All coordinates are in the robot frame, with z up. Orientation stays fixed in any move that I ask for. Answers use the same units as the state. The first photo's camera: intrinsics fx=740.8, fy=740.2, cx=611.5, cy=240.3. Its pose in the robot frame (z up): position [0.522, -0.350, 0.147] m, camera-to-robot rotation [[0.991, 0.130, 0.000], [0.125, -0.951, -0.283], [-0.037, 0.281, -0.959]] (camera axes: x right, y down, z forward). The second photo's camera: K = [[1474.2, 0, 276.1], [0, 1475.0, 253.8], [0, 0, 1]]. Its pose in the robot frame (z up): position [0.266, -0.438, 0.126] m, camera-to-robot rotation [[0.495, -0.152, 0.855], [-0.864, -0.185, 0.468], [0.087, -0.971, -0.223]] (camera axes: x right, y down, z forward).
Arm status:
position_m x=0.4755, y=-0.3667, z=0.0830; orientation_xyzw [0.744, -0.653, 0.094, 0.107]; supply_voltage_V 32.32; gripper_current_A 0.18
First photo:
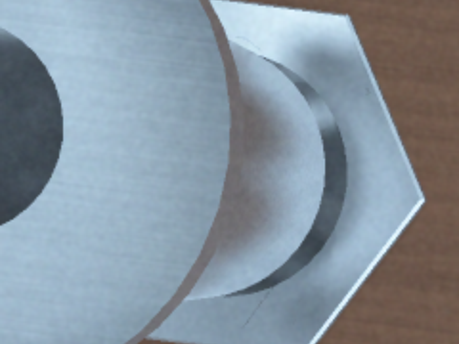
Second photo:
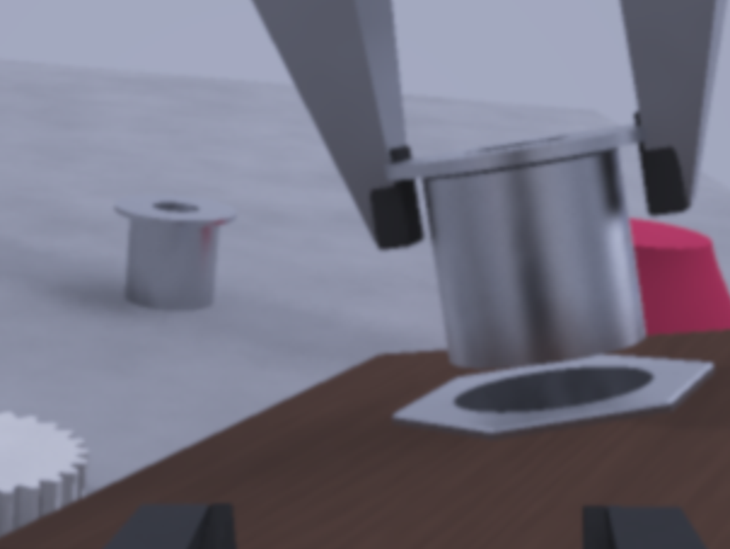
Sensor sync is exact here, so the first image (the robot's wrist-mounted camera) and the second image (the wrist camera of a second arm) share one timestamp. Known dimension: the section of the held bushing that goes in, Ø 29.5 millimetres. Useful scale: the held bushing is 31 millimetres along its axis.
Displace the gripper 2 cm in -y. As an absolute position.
x=0.4755, y=-0.3867, z=0.0830
